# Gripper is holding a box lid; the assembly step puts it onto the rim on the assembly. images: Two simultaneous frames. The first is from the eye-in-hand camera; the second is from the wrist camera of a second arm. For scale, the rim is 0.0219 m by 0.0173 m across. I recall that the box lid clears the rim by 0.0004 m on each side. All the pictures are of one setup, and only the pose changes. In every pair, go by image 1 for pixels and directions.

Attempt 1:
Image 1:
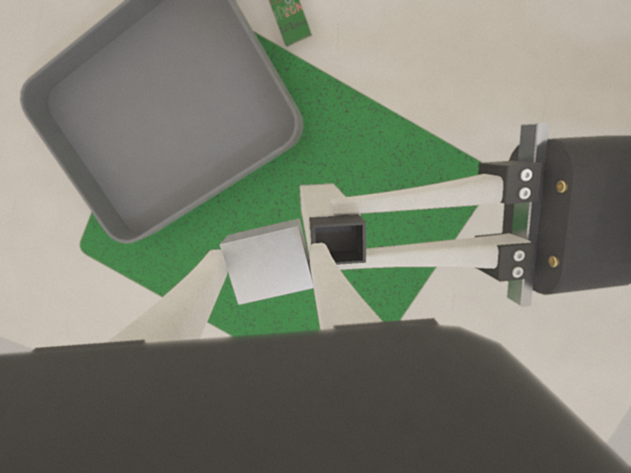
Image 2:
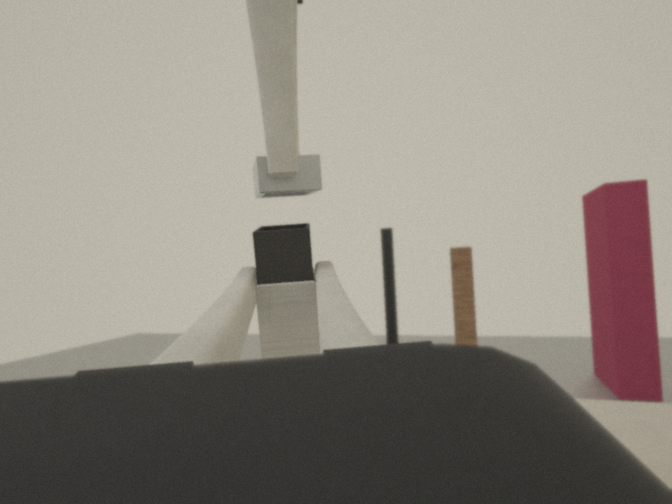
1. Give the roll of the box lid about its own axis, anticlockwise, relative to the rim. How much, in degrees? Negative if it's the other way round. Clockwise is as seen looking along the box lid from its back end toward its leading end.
11
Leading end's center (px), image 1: (271, 255)

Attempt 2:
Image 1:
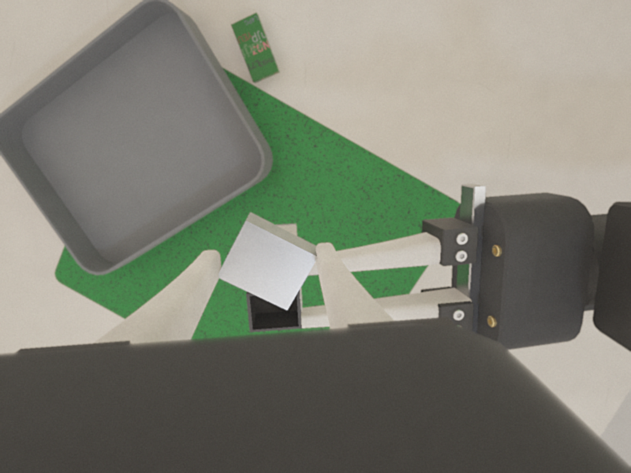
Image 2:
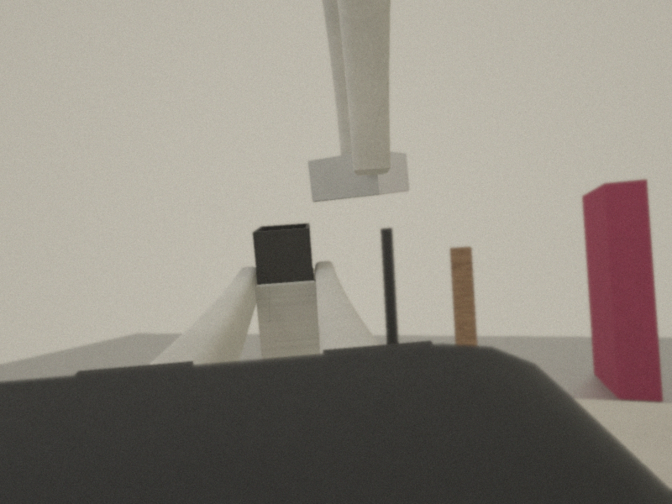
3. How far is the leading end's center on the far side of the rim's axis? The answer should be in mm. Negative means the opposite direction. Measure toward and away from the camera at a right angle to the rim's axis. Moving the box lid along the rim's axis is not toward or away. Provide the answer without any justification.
-27
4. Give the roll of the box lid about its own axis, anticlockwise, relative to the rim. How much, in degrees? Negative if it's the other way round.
-32
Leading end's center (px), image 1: (269, 254)

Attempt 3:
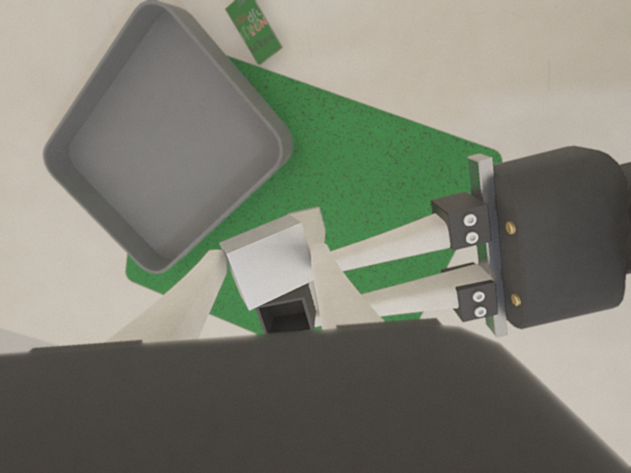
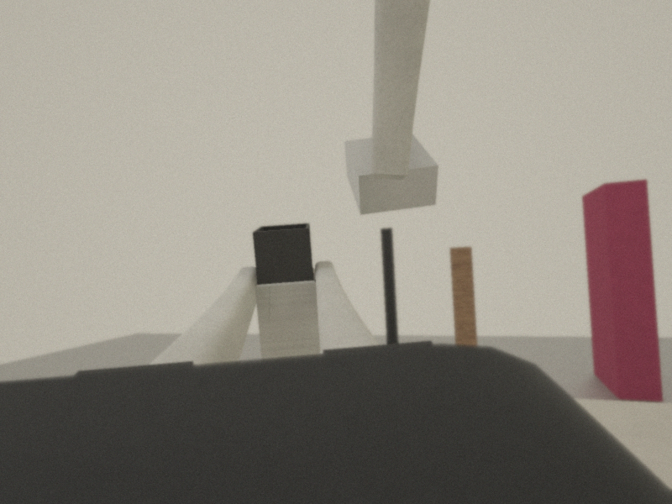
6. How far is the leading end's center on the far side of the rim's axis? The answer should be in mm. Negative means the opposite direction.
-31
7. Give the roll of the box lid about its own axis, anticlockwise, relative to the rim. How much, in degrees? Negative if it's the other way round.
2
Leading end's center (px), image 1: (264, 254)

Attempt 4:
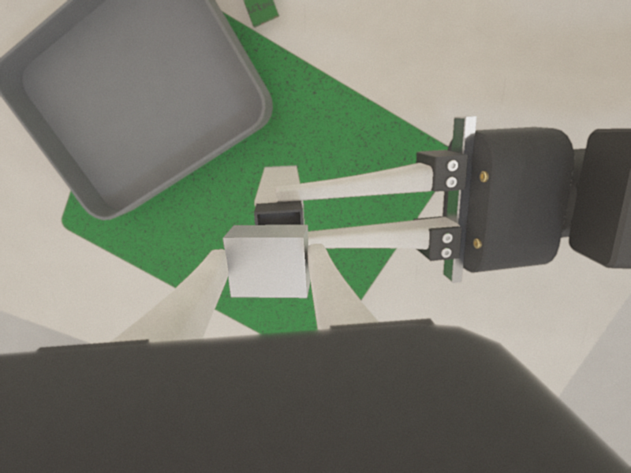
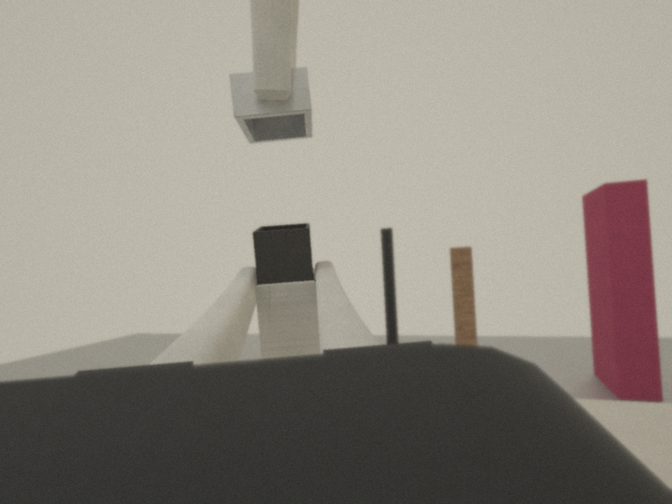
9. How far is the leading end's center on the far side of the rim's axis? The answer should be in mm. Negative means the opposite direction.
0
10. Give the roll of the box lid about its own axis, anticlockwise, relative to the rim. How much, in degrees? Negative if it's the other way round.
0
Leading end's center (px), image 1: (272, 253)
